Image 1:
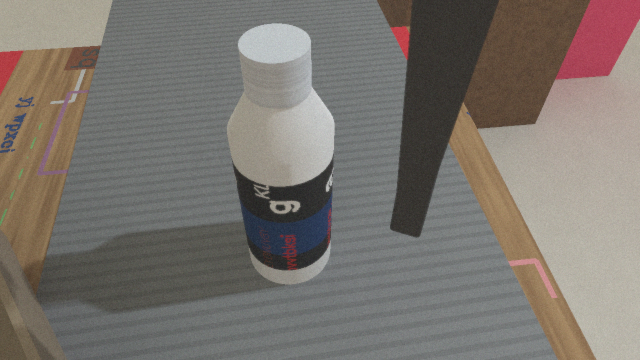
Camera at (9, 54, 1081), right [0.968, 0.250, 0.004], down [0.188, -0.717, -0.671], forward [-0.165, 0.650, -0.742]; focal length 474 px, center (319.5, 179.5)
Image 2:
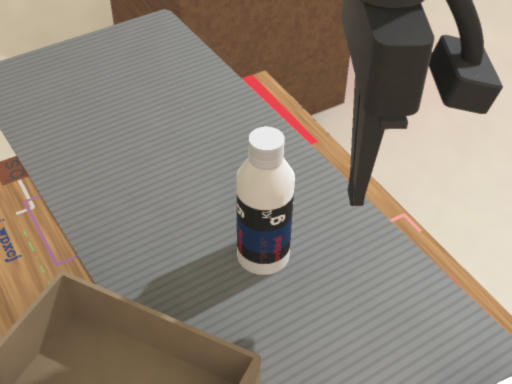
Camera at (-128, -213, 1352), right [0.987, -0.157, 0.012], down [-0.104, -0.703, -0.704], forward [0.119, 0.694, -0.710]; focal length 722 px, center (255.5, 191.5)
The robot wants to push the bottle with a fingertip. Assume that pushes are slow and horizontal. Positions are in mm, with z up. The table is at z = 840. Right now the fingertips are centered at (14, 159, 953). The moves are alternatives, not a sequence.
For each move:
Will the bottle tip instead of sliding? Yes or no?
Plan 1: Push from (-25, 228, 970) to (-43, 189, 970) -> Yes
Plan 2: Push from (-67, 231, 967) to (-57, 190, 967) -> Yes
